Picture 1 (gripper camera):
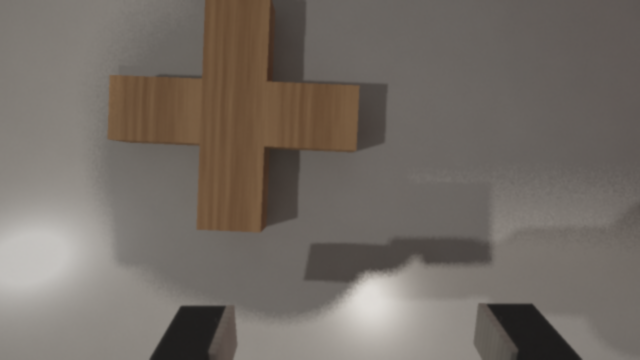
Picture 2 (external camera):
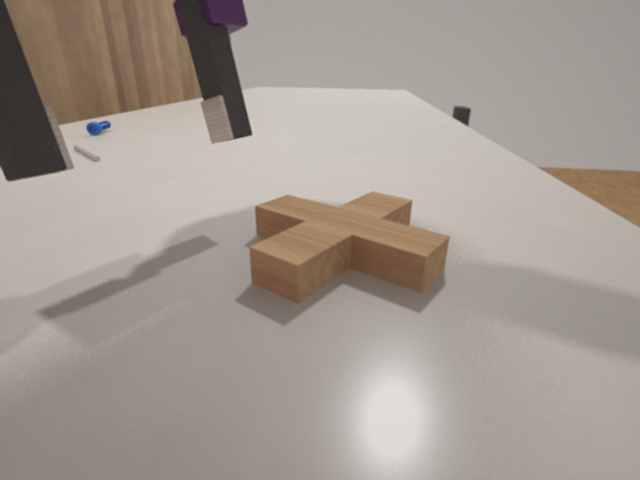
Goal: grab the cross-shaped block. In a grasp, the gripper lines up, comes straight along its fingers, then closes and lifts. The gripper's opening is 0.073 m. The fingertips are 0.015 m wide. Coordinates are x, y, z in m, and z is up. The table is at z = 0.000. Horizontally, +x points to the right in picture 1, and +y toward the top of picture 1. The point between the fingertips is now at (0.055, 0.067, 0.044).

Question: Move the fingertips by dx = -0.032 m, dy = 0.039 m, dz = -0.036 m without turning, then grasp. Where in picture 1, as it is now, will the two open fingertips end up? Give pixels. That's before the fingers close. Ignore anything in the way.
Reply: (176, 192) and (360, 191)

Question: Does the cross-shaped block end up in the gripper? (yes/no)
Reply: yes

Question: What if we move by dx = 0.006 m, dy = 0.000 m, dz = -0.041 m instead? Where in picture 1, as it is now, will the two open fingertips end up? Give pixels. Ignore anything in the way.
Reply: (273, 285) and (450, 284)
